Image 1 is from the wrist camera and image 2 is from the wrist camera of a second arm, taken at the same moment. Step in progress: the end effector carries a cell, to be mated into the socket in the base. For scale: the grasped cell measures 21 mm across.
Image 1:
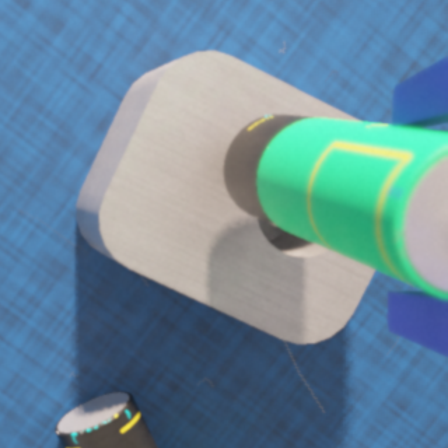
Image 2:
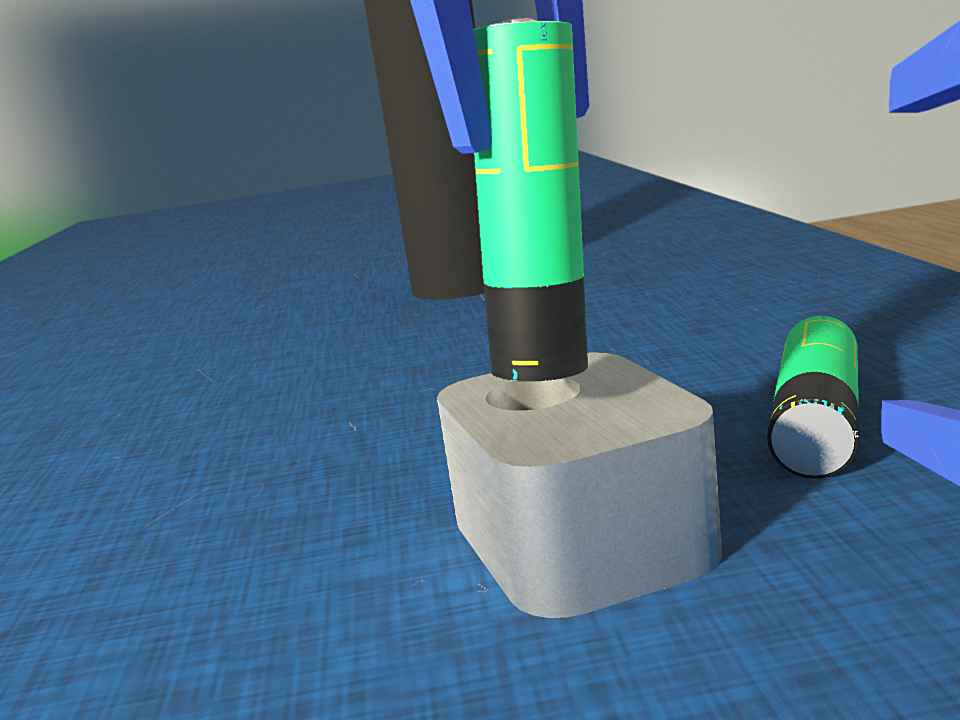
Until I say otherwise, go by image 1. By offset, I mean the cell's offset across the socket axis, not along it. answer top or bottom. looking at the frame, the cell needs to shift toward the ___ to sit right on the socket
bottom
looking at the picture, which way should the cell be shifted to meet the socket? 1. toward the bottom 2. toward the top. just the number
1
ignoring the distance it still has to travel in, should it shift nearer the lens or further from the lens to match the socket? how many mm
further from the lens, 12 mm
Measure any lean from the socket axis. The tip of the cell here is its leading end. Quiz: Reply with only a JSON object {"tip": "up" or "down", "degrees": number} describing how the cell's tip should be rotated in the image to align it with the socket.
{"tip": "down", "degrees": 5}
